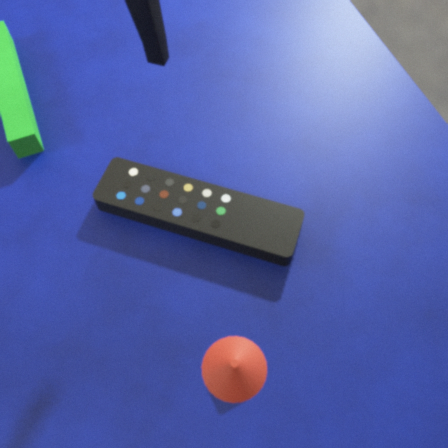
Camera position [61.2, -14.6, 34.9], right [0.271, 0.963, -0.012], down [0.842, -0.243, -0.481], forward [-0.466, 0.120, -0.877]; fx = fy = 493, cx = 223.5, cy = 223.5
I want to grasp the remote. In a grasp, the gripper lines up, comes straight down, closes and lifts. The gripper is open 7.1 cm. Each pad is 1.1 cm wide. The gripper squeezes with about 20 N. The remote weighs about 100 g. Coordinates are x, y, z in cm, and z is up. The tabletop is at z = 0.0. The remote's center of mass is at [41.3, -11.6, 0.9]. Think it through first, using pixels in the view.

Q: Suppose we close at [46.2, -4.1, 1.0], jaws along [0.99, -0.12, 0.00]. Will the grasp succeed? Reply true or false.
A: Open fingertips: [296, 199] and [318, 280]
Their height above the table: 1.0 cm
Way in: clear.
The fingers overlap it by 0.7 cm from their tips.
They only catch its edge, so the first finger pushes it aside.
Answer: false
